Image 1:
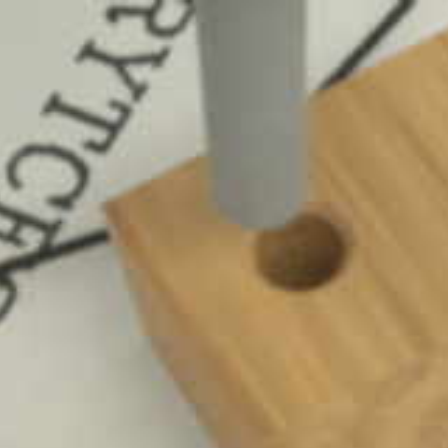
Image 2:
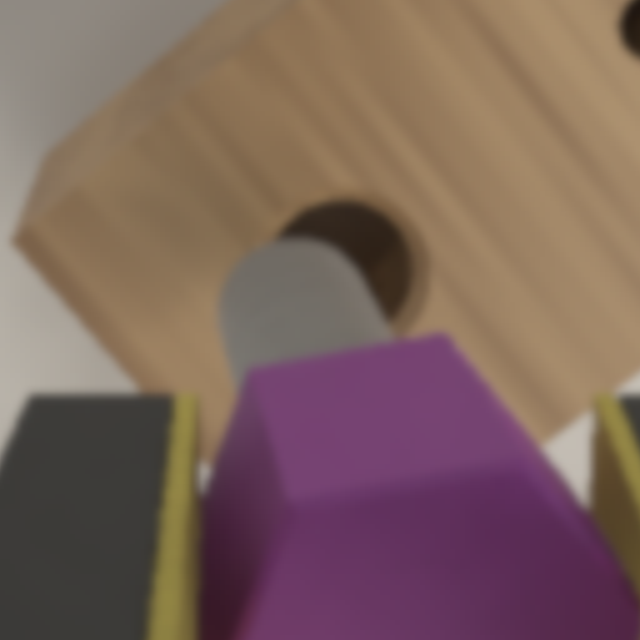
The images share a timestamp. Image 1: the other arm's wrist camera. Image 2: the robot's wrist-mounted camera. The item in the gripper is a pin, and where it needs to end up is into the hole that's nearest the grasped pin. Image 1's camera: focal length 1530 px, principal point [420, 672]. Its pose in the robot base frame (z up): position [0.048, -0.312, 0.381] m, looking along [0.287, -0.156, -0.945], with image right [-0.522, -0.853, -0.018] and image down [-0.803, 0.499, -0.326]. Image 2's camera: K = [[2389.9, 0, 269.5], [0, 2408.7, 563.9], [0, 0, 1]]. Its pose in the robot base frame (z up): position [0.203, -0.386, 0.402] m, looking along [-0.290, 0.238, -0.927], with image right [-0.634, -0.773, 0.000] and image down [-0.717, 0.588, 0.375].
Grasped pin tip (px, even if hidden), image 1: [258, 196]
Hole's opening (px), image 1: [298, 245]
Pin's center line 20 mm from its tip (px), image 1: [253, 82]
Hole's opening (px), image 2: [340, 276]
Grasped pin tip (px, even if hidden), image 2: [291, 310]
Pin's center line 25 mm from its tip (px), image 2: [325, 395]
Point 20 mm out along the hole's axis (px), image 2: [347, 347]
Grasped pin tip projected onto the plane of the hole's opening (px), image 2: [290, 277]
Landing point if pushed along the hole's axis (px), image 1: [267, 242]
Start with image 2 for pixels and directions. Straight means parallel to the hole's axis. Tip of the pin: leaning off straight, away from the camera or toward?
Away
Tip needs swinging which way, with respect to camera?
Toward the camera.
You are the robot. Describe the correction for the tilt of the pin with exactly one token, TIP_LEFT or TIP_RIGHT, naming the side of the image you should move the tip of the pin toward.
TIP_RIGHT
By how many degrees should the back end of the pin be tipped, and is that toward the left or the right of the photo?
5°, toward the left.
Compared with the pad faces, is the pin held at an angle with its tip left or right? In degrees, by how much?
Left, 5°
